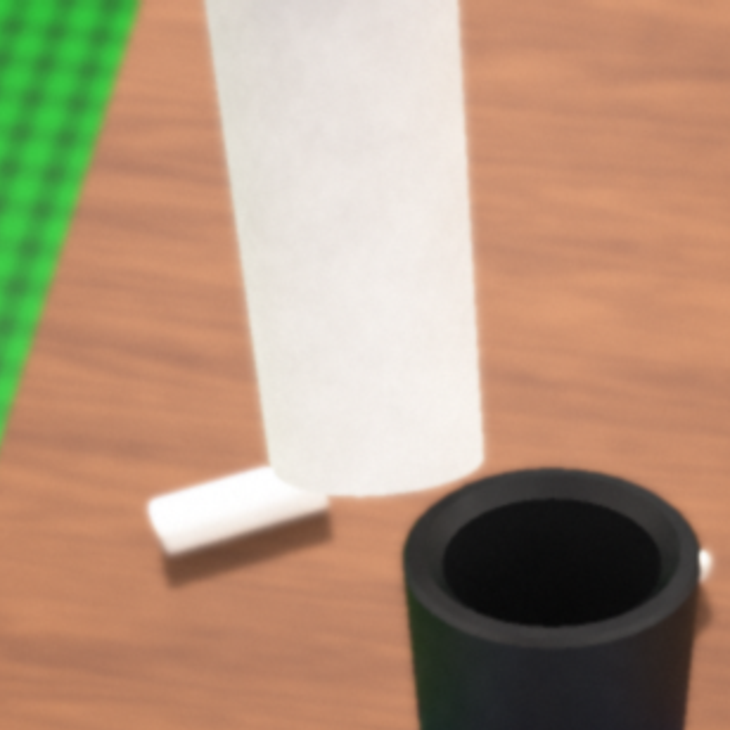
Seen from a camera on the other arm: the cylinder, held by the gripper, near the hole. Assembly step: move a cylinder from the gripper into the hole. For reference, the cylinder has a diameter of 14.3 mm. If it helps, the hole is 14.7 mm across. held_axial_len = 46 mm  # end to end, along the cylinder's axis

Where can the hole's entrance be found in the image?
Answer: [551, 545]
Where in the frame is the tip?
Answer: [377, 461]
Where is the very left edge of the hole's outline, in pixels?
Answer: [441, 551]
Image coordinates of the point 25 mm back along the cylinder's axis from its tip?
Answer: [337, 43]
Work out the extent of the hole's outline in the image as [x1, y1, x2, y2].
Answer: [441, 484, 662, 615]
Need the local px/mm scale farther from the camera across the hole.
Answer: 9.0
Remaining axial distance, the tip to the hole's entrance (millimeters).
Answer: 2.9 mm
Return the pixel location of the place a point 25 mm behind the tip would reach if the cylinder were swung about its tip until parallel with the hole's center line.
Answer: [333, 62]
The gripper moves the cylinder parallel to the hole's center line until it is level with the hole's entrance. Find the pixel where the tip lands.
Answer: [381, 497]
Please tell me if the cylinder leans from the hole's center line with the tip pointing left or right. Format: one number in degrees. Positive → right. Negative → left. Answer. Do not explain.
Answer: 0
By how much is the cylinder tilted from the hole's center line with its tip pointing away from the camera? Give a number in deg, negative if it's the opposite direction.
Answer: -15
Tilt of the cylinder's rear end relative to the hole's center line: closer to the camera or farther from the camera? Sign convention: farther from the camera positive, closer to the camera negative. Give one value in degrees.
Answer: 15
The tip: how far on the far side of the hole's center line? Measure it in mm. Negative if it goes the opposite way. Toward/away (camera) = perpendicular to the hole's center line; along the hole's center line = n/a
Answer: 6.7
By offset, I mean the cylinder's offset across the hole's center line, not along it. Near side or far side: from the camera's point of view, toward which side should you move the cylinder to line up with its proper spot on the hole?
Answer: Near side
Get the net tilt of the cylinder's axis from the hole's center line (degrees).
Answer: 15 degrees
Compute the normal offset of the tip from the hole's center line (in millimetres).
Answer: 13.1 mm
